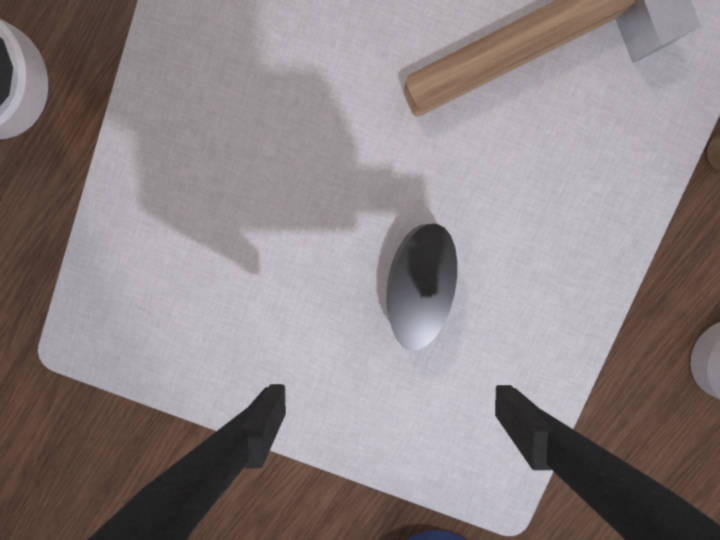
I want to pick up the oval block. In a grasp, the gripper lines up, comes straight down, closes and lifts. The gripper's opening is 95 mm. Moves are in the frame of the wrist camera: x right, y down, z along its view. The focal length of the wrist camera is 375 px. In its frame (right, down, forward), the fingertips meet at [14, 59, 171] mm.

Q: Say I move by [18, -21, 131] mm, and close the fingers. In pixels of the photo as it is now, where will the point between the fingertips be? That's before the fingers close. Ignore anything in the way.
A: [399, 317]

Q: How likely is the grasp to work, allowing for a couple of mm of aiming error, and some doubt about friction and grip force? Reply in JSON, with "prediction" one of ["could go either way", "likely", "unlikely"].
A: {"prediction": "could go either way"}

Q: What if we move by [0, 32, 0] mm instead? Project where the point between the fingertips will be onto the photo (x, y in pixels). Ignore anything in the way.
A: [389, 469]

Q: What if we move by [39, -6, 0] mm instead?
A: [474, 387]
